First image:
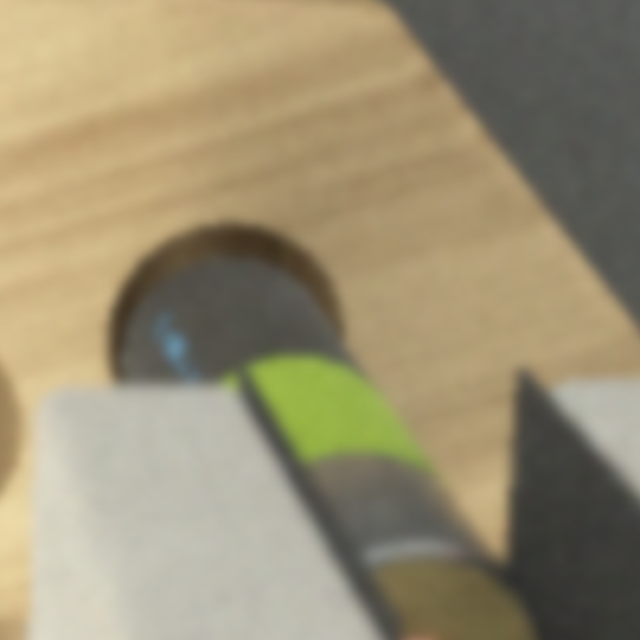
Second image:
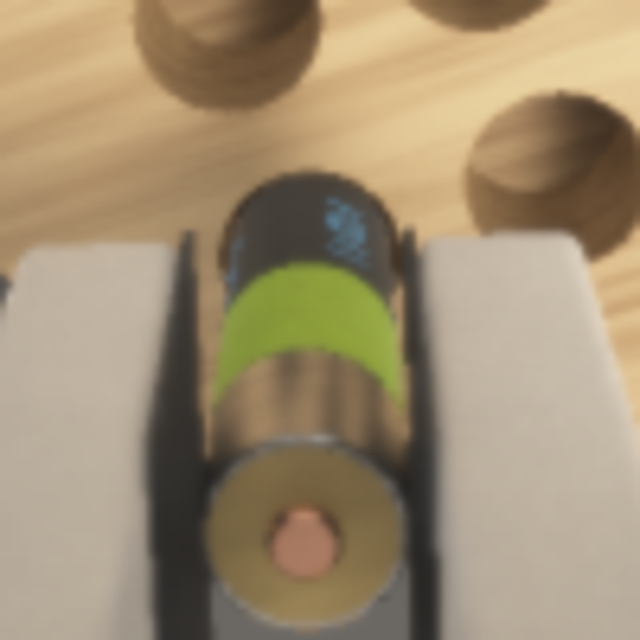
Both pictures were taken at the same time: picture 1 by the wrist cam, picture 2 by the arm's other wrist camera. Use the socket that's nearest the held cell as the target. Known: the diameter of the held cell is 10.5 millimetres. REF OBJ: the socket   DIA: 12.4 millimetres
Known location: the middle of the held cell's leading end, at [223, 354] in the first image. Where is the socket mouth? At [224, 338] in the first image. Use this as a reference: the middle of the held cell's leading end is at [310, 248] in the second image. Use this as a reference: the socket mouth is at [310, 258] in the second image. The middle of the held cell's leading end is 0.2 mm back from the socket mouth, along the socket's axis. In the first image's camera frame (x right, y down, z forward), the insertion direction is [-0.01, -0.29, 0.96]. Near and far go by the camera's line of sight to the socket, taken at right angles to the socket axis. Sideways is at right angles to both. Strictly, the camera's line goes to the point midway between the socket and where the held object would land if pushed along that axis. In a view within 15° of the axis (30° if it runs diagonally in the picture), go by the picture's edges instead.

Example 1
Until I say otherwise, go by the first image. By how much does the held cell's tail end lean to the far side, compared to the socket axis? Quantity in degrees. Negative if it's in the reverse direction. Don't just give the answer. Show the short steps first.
If it were straight, the held cell would be seen about 19° from end-on
It's seen about 19° from end-on
Its tail end leans 19 - 19 = 0°
=> 0
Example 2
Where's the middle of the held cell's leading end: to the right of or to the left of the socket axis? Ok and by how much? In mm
0.4 mm left
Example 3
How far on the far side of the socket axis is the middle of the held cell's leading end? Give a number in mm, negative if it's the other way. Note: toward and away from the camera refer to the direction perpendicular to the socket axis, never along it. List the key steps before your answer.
The first image: tip at [223, 354], socket at [224, 338]
The second image: tip at [310, 248], socket at [310, 258]
Let g be the gap along the axis, d the offset away from the first image's camera, and s the offset to the right in the first image
s ≈ -0.4 mm
In the first image it looks 0.7 mm out along the axis: 0.32 g + 0.95 d = 0.7
In the second image it looks -0.7 mm out along the axis: 0.32 g - 0.79 d + 0.53 s = -0.7
Solving: g = 0.2 mm, d = 0.7 mm
=> 0.7
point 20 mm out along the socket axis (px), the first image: [297, 460]
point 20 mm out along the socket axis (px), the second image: [308, 368]
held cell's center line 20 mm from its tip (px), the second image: [308, 357]
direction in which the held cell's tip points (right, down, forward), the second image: [0.05, -0.28, 0.96]
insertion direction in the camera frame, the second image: [0.05, -0.28, 0.96]
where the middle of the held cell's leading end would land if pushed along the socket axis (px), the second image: [310, 247]
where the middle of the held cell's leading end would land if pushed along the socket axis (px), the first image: [223, 353]
